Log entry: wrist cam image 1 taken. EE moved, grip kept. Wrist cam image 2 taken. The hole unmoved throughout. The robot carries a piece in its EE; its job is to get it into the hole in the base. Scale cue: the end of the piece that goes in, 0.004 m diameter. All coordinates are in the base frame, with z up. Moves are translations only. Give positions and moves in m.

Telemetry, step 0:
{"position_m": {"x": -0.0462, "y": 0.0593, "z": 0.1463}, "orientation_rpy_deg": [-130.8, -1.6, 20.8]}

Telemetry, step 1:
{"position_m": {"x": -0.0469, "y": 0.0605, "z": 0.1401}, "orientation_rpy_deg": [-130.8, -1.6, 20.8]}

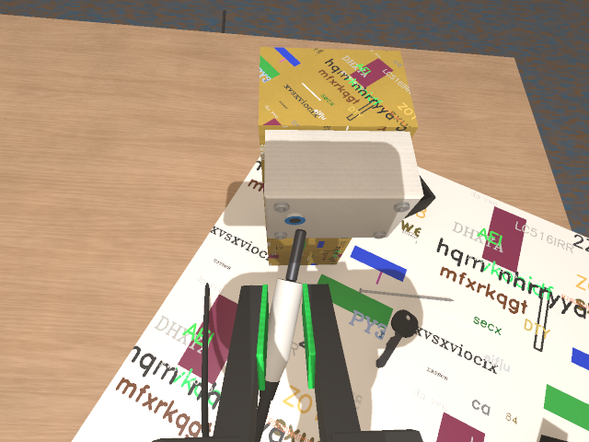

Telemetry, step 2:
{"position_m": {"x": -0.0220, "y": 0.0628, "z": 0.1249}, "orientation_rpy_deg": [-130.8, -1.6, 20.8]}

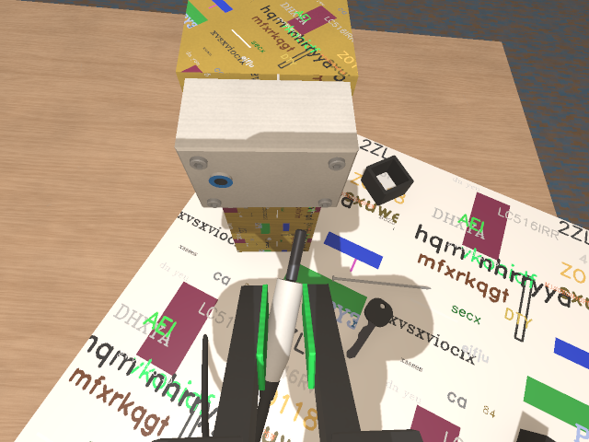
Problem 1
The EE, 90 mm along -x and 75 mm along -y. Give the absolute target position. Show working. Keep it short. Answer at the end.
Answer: Now at {"x": -0.0220, "y": 0.0628, "z": 0.1249}
Move by {"x": -0.0900, "y": -0.0750, "z": 0.0000}
x: -0.0220 - 0.0900 = -0.1120
y: 0.0628 - 0.0750 = -0.0122
z: 0.1249 + 0.0000 = 0.1249
So: {"x": -0.1120, "y": -0.0122, "z": 0.1249}
